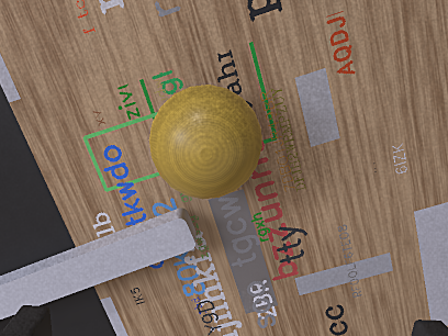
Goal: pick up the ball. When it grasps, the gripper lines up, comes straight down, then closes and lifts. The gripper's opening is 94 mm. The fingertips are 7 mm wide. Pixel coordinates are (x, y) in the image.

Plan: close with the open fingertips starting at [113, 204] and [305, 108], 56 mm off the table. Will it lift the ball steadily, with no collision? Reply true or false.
false
